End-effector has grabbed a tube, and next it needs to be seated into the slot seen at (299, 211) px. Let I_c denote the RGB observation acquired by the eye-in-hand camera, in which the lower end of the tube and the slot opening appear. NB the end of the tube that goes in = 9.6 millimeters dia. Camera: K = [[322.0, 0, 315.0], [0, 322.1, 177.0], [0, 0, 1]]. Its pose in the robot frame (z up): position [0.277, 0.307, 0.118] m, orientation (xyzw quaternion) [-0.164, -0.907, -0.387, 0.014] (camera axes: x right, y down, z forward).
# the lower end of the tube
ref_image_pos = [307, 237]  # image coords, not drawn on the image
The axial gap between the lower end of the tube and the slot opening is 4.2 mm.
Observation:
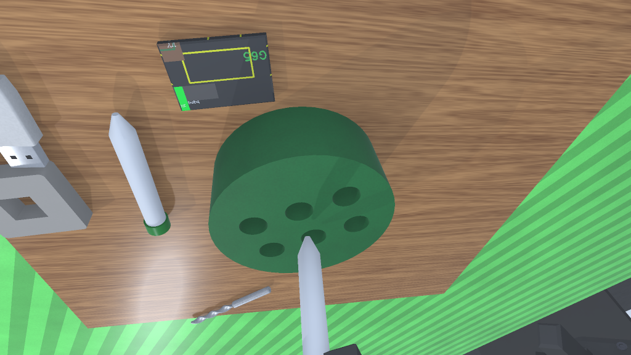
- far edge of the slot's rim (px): [300, 220]
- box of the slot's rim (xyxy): [285, 202, 313, 220]
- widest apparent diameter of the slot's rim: 29 px
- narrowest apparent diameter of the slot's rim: 18 px
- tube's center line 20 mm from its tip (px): [310, 281]
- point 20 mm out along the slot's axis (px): [305, 252]
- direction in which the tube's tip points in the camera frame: [-0.08, -0.77, 0.63]
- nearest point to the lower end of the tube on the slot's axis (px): [300, 219]
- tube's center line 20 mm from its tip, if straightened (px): [314, 278]
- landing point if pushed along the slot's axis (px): [306, 229]
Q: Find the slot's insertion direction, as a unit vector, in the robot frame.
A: [0.00, 0.00, -1.00]
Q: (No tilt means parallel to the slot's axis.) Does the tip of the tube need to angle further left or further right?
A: Further left
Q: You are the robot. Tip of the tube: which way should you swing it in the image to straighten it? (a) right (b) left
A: b
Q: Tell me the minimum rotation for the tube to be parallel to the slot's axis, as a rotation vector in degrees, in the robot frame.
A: [4, -5, 0]
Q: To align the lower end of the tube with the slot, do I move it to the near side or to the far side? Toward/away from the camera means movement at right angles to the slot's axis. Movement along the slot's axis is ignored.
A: near side
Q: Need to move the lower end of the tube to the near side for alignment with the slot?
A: yes
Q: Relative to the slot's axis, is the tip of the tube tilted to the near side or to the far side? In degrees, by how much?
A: 5.5° to the near side
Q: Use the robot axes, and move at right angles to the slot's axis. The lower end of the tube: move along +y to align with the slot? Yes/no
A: no
